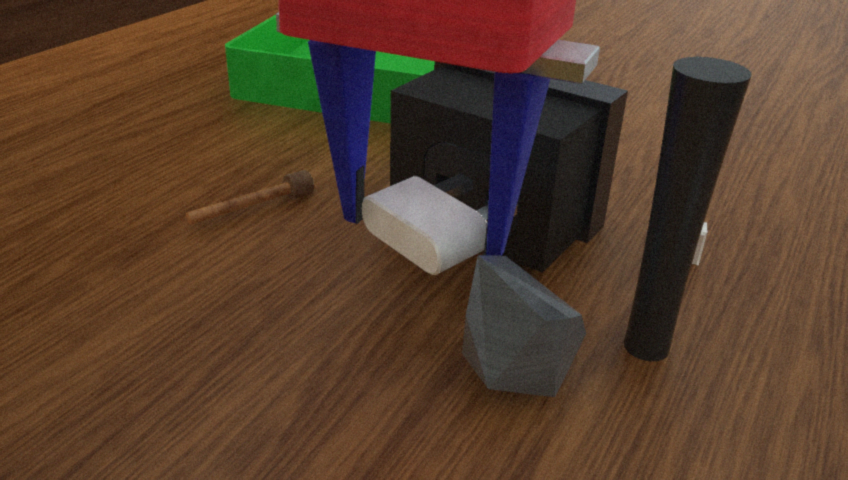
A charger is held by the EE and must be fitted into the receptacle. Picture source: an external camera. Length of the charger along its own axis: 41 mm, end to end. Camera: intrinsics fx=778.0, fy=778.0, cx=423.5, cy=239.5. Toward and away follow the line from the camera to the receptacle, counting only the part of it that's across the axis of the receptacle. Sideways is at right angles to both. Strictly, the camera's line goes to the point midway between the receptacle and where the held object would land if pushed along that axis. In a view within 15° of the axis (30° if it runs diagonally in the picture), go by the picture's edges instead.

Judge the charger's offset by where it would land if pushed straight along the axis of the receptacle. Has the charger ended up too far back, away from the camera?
No

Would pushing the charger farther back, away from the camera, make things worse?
No

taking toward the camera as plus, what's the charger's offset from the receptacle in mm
+14.2 mm

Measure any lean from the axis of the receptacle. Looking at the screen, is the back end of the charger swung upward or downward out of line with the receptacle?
upward

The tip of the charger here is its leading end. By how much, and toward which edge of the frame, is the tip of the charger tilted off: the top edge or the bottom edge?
9° toward the bottom edge

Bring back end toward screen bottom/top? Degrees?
Toward screen bottom, 9°

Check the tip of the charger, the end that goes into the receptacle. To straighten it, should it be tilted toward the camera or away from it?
Away from it
